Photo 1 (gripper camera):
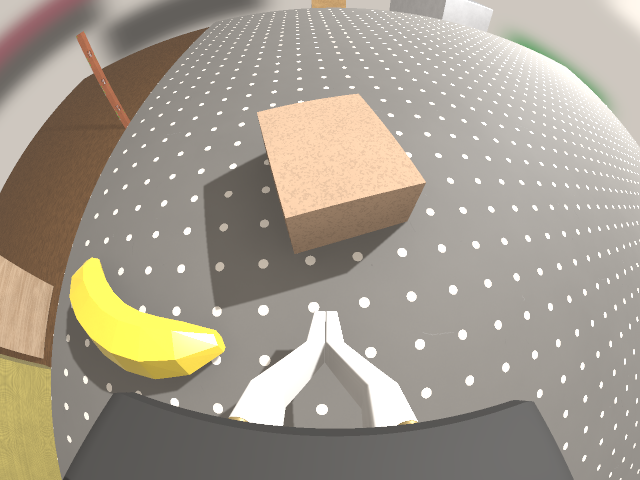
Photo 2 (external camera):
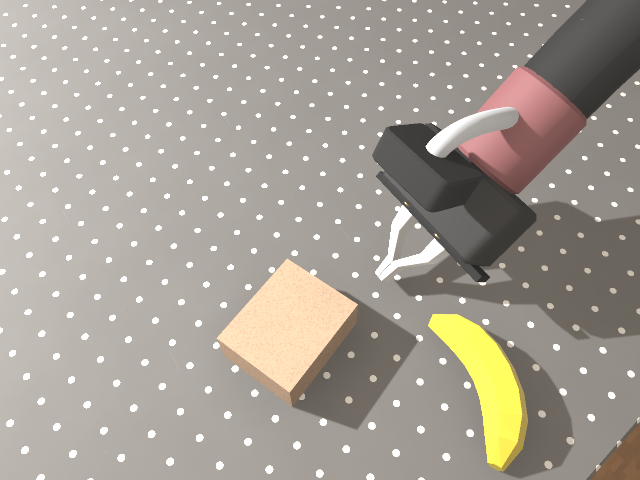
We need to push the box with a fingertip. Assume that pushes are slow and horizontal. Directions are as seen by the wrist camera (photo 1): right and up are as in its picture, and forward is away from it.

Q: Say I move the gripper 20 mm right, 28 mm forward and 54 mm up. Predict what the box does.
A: It slides, and turns counterclockwise by about 10° (seen from above).
